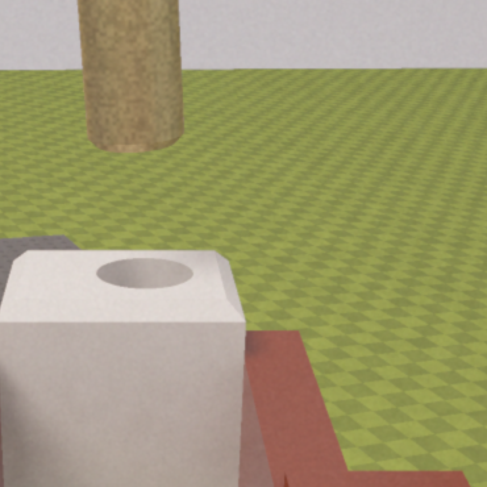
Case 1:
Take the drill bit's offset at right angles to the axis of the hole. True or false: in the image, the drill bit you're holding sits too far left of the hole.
True
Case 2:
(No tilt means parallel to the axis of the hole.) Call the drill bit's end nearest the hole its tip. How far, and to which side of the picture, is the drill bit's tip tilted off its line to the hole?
4° to the right
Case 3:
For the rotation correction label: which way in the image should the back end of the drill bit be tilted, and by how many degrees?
Right, 4°
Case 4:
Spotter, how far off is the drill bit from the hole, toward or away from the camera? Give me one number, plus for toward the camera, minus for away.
-1.3 mm
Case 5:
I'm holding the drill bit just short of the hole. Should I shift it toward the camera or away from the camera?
I should shift it toward the camera.
